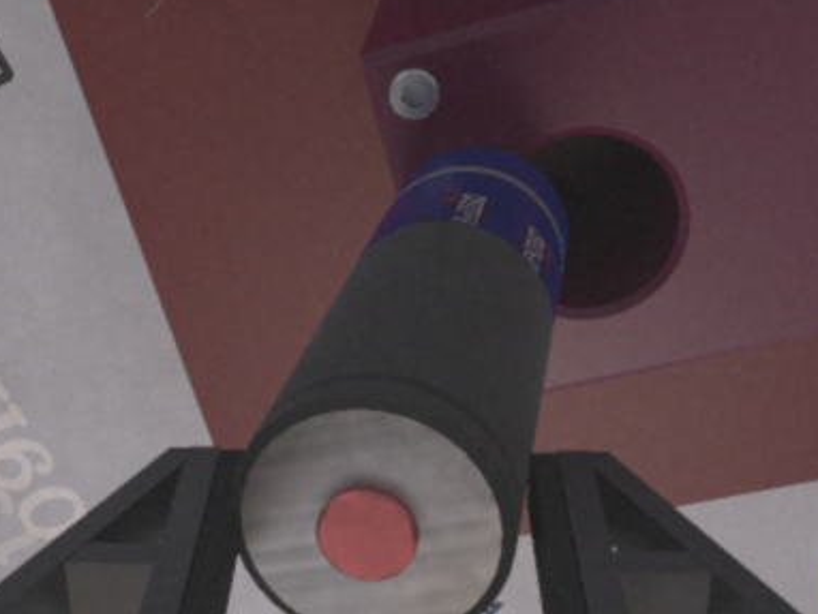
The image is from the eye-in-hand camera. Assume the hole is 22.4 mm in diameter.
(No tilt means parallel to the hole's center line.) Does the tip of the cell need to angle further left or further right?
Further left

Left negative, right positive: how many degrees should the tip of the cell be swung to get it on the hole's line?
-6°

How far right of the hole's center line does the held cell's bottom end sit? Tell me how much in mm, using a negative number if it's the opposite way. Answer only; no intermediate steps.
-12.9

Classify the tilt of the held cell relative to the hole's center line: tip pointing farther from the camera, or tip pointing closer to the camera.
farther

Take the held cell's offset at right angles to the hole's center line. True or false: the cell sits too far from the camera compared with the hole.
False
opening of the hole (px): (586, 226)
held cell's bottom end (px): (477, 234)
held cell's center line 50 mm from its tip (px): (411, 412)
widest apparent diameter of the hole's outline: 188 px
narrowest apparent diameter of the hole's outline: 173 px
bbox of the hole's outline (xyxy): [494, 136, 680, 311]
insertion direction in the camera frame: [0.11, -0.47, 0.88]
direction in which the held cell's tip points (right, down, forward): [0.21, -0.44, 0.88]
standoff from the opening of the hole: 8.4 mm
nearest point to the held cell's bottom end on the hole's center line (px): (591, 250)
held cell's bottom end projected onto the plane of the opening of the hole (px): (477, 211)
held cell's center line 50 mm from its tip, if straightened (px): (471, 432)
